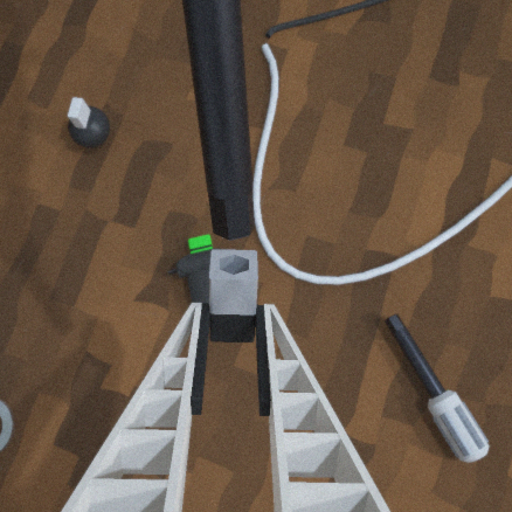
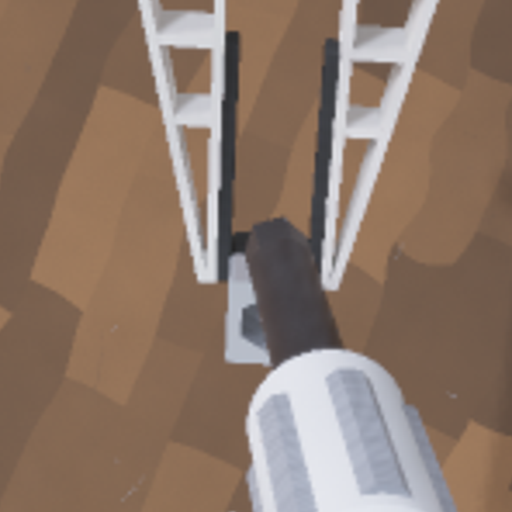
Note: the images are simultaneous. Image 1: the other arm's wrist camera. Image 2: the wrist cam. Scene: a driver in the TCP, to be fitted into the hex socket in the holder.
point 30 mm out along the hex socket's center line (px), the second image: (265, 403)
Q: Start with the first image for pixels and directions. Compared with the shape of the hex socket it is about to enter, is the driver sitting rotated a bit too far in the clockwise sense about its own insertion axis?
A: Yes
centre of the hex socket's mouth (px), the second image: (266, 324)
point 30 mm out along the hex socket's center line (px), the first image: (236, 163)
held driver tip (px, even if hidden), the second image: (275, 244)
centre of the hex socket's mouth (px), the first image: (233, 264)
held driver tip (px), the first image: (234, 230)
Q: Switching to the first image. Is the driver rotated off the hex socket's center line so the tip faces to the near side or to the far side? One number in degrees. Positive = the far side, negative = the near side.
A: 0
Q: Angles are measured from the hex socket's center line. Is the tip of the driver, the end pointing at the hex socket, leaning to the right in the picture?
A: Yes
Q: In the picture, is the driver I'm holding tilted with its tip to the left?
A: No
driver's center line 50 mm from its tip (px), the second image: (318, 394)
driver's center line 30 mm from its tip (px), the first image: (220, 86)
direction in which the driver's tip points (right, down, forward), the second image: [-0.15, -0.53, 0.83]
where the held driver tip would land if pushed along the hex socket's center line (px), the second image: (275, 187)
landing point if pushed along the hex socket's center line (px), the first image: (232, 319)
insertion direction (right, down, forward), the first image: [-0.03, 0.76, 0.65]
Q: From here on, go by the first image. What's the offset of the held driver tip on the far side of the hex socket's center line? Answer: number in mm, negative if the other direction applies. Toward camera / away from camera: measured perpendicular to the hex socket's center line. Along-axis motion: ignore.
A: -23.6
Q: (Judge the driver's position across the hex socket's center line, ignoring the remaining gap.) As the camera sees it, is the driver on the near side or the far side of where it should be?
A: the near side
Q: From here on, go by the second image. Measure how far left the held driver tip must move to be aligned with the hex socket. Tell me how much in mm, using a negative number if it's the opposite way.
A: +1.2
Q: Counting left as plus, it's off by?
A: -1.2 mm
